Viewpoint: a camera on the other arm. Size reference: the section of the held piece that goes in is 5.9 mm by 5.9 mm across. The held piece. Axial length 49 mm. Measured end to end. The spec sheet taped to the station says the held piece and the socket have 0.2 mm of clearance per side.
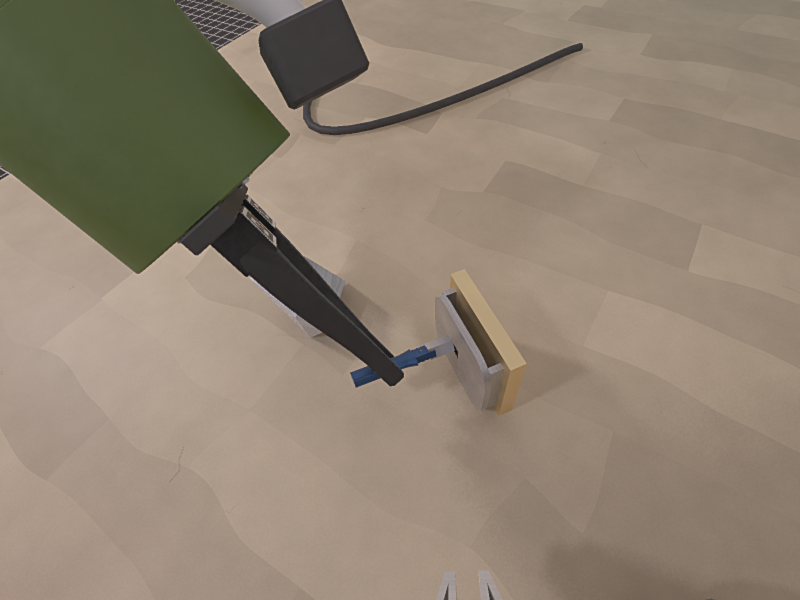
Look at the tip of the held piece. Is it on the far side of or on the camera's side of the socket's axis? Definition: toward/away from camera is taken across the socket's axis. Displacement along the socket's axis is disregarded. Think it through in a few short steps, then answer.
Tip at (451, 342), socket at (455, 349)
Gap along the axis ≈ 2.4 mm
Pushed straight in, it lands at (455, 341)
Its miss has a component of 4.2 px towards the camera
Scale that way ≈ 0.49 px/mm
Offset = 4.2 / 0.49 = 8.6 mm
Final answer: camera's side
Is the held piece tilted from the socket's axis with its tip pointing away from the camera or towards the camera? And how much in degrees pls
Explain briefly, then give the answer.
If it were straight, the held piece would be seen about 77° from end-on
It's seen about 74° from end-on
Its rear end leans 77 - 74 = 3° towards the camera, so its tip points away from the camera
Final answer: 3 degrees away
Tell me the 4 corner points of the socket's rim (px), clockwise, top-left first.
(452, 341), (458, 351), (457, 358), (452, 348)
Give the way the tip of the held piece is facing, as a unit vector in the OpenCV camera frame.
[0.92, -0.32, 0.22]
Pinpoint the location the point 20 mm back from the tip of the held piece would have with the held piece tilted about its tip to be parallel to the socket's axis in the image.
(412, 358)
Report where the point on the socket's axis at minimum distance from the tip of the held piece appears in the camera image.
(450, 351)
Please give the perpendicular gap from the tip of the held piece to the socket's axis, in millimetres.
9.4
